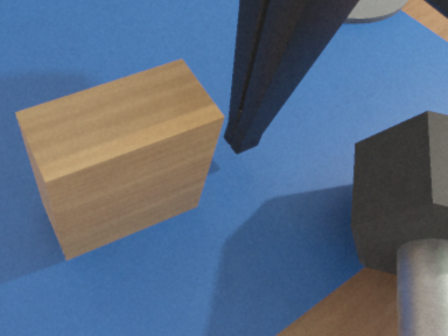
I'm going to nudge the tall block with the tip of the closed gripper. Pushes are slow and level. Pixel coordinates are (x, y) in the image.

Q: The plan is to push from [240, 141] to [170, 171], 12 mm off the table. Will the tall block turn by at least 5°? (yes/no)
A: no
